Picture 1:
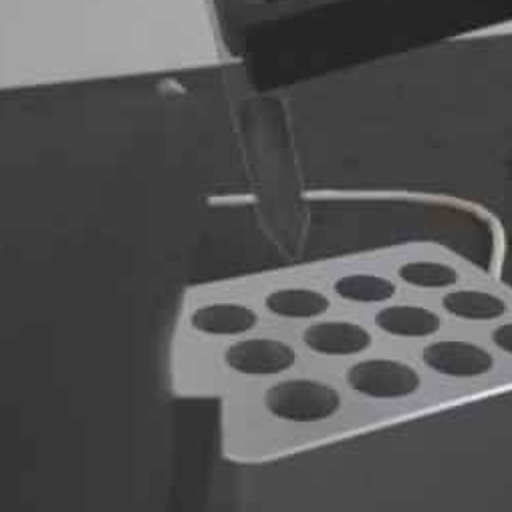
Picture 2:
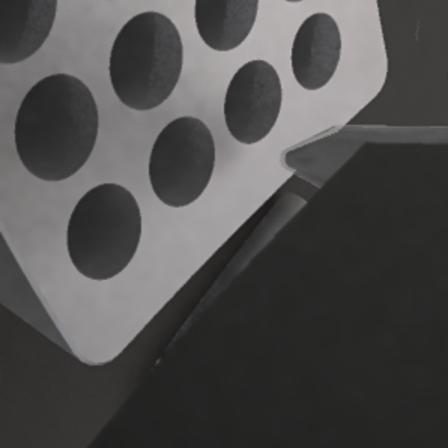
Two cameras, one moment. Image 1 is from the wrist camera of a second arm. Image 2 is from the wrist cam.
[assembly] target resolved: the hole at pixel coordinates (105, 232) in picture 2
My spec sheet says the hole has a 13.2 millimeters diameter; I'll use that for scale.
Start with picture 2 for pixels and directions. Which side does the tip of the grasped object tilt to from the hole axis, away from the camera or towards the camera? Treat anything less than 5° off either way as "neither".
Towards
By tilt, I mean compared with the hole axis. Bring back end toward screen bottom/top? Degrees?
Toward screen bottom, 13°
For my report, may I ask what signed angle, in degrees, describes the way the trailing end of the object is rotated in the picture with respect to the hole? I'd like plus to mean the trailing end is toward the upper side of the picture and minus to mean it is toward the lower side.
+13°
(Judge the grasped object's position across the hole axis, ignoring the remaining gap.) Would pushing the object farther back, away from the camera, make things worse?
Yes
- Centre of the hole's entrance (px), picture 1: (428, 274)
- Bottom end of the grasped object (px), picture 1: (293, 258)
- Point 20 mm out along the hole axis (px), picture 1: (434, 190)
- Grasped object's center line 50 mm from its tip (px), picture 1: (243, 38)
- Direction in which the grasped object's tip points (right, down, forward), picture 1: [0.19, 0.85, 0.50]
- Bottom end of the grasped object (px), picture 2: (284, 158)
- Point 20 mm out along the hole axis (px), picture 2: (198, 277)
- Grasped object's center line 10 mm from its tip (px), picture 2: (339, 160)
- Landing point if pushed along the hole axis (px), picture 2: (254, 150)
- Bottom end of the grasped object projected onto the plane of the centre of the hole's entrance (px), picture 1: (293, 286)
